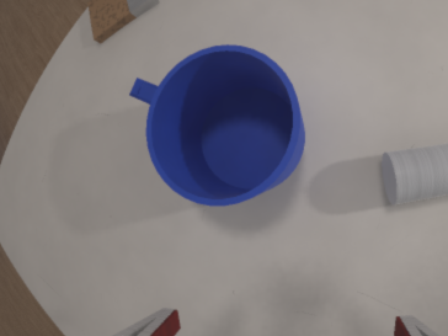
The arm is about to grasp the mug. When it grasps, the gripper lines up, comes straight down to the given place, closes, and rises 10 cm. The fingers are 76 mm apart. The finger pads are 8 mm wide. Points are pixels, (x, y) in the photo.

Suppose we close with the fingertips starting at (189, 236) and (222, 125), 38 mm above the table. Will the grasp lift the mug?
Yes
